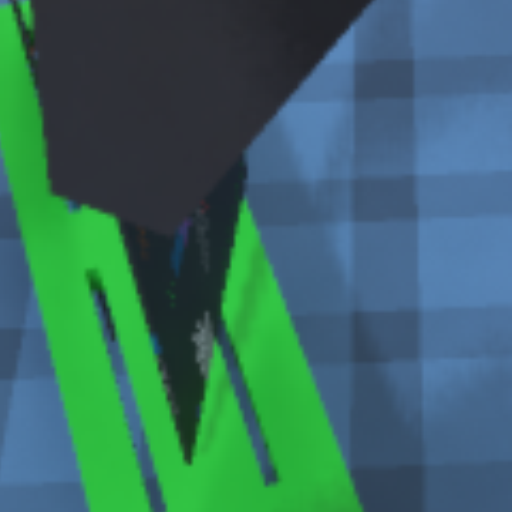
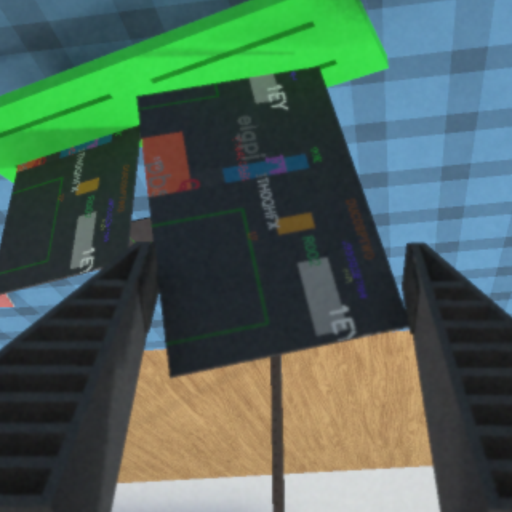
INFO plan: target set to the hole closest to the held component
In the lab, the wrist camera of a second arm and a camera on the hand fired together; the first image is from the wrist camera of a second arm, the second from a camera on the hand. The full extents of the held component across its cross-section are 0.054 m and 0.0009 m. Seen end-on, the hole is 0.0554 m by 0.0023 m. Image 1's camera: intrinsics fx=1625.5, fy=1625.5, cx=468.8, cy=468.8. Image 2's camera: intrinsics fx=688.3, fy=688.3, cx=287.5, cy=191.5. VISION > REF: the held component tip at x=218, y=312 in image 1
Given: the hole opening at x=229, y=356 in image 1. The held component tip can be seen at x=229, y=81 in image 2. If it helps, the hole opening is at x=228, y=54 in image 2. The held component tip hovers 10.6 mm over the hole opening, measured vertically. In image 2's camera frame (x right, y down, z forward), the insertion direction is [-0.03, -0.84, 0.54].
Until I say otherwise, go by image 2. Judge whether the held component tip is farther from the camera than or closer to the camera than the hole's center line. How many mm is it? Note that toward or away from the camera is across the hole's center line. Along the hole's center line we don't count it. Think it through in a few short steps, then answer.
Image 2: tip at x=229, y=81, hole at x=228, y=54
Image 1: tip at x=218, y=312, hole at x=229, y=356
Let g be the gap along the axis, d the offset away from image 2's camera, and s the offset to the right in image 2
s ≈ 0.3 mm
In image 2 it looks 7.8 mm out along the axis: 0.72 g + 0.69 d = 7.8
In image 1 it looks -0.3 mm across the axis (right is positive): -0.91 d - 0.42 s = -0.3
Solving: g = 10.7 mm, d = 0.2 mm
Answer: 0.2 mm farther
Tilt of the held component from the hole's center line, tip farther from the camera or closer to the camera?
farther
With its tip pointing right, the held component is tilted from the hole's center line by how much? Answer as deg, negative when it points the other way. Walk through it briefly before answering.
Tip at x=229, y=81
50 mm back along its center line: x=261, y=219
If it were straight, that would be at x=225, y=231
The difference has a component of 35.7 px right
At about 3.99 px/mm, that's 35.7 / 3.99 = 8.9 mm
Its tail end leans asin(8.9 / 50) = 10° that way, so its tip points left
Answer: -10
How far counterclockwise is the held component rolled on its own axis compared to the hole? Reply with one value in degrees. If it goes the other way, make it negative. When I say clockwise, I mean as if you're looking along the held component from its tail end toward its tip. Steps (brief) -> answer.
Across its tip, its midline runs from x=141, y=95 to x=314, y=67
Matched to the hole, that would run from x=155, y=119 to x=307, y=40
So it's rolled about 24° clockwise
Answer: -24
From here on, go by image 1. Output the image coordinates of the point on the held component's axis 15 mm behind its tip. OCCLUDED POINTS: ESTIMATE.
x=207, y=257
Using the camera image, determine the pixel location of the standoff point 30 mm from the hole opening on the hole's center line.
x=200, y=219
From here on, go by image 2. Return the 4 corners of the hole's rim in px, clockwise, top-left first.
x=149, y=79, x=312, y=21, x=315, y=26, x=153, y=83
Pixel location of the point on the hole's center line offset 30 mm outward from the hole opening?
x=226, y=133
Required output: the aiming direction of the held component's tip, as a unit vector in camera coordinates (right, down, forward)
[-0.21, -0.78, 0.59]
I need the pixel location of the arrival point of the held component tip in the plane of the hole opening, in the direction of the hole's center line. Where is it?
x=229, y=54
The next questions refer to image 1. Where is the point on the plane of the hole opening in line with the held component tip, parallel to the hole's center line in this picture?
x=228, y=357
